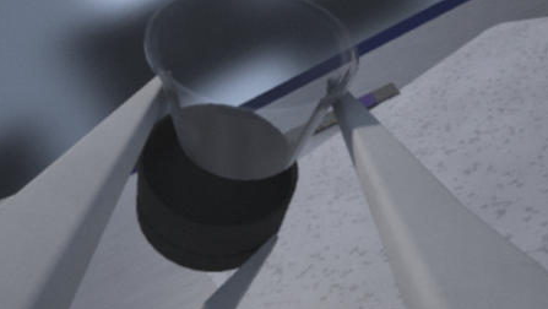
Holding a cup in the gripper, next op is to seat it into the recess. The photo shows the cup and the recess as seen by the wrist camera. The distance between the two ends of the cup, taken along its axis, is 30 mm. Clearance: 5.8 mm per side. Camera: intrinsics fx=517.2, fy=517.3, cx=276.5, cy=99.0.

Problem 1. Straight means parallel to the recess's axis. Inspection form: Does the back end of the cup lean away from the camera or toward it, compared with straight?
The back end leans 2° away from the camera.
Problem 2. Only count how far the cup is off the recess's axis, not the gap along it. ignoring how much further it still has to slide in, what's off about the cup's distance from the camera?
it's too close
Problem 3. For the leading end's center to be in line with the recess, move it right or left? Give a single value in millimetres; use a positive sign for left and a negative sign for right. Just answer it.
3.9
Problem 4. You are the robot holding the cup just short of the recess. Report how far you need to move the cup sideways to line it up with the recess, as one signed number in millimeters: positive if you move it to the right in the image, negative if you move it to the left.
-3.9 mm
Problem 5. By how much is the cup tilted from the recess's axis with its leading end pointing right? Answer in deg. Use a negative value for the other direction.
4
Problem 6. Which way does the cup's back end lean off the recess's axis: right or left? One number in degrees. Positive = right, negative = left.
-4
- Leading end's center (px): (241, 130)
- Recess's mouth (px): (220, 160)
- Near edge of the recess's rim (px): (205, 224)
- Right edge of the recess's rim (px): (294, 176)
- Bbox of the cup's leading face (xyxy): [178, 89, 303, 179]
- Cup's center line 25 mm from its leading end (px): (252, 55)
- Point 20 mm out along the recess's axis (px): (230, 113)
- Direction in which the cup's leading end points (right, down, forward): [-0.14, 0.74, 0.66]
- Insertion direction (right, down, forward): [-0.21, 0.71, 0.68]
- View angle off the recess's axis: 39°
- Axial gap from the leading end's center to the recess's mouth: 19.3 mm
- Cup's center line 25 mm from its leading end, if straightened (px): (259, 59)
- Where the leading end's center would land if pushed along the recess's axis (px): (231, 175)
